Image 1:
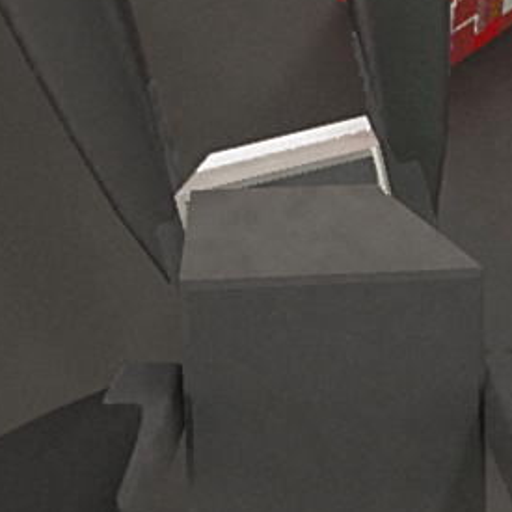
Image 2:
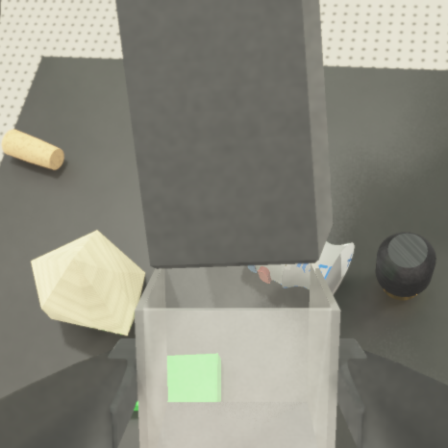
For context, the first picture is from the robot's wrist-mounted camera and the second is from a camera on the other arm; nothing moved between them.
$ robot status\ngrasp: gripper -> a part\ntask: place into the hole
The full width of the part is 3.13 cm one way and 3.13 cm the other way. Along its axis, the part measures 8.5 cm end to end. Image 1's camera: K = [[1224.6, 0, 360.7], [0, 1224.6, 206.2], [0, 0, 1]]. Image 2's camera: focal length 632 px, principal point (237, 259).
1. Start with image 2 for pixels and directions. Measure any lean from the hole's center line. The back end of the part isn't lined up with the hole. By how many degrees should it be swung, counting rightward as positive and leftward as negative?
+5°
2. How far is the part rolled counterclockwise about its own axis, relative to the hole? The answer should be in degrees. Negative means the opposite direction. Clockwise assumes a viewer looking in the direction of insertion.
-13
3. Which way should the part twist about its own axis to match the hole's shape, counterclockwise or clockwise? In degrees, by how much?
Counterclockwise, 13°
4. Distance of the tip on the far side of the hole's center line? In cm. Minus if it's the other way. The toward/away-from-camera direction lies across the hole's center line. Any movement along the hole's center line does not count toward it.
-0.1
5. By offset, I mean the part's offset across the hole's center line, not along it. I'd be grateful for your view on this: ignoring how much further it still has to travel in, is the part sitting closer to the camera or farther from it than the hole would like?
closer
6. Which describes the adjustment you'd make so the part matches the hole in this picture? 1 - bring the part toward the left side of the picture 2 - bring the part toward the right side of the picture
1
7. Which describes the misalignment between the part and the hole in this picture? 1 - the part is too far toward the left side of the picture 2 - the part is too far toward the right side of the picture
2
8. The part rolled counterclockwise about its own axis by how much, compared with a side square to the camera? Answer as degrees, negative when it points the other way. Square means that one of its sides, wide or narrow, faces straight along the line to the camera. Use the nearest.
-13
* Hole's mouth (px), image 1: (303, 271)
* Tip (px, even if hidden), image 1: (286, 277)
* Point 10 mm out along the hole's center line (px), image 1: (302, 282)
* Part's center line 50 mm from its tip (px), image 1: (310, 345)
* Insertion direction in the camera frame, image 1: [-0.03, -0.15, 0.99]
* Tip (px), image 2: (249, 247)
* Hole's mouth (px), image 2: (237, 282)
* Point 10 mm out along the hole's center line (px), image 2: (237, 235)
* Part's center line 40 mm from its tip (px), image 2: (230, 41)
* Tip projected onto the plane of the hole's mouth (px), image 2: (249, 283)
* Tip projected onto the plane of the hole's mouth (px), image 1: (287, 268)
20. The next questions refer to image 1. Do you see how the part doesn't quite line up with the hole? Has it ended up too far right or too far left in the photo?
It's ended up too far left.
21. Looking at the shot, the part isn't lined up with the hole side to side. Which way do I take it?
Right
